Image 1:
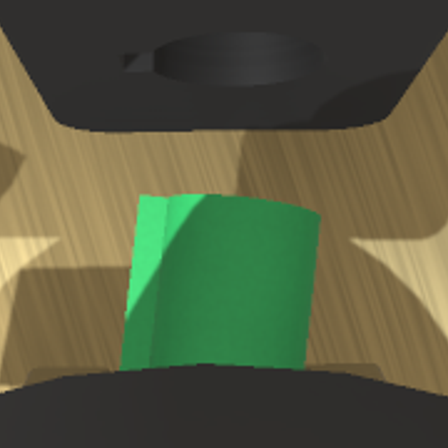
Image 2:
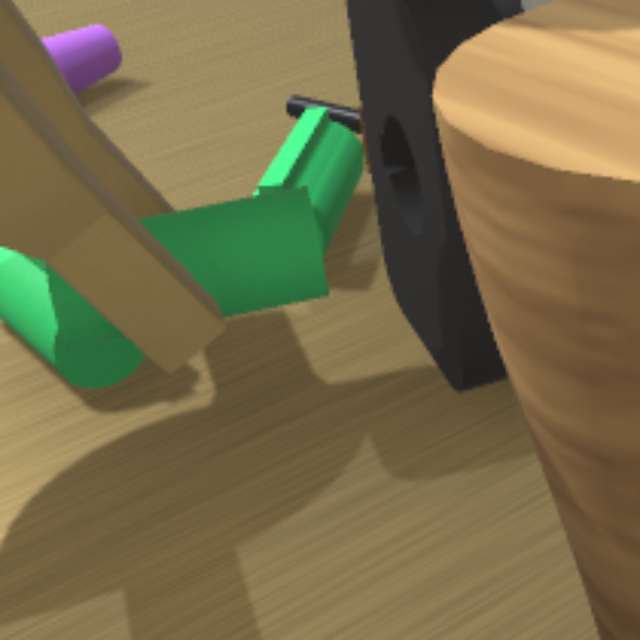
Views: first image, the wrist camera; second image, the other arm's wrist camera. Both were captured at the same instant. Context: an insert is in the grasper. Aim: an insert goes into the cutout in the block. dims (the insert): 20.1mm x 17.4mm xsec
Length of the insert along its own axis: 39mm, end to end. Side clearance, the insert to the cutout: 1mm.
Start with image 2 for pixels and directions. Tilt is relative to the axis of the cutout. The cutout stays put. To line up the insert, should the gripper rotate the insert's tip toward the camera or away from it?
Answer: Rotate the tip 7.0° away from the camera.

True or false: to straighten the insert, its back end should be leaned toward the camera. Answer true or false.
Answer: true

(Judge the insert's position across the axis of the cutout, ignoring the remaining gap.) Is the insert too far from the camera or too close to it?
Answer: Too far from the camera, by 2.4 mm.

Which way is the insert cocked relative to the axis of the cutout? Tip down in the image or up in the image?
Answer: Down
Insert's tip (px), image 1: (243, 209)
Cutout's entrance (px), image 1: (236, 61)
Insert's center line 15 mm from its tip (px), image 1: (228, 343)
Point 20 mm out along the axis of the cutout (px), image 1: (241, 245)
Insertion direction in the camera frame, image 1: [-0.01, -1.00, 0.01]
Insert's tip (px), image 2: (317, 240)
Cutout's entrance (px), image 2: (403, 174)
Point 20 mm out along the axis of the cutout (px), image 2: (277, 204)
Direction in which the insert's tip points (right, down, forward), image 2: [0.97, -0.20, 0.12]
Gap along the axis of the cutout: 15.0 mm
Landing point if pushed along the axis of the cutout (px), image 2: (410, 218)
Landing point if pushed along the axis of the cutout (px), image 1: (240, 80)
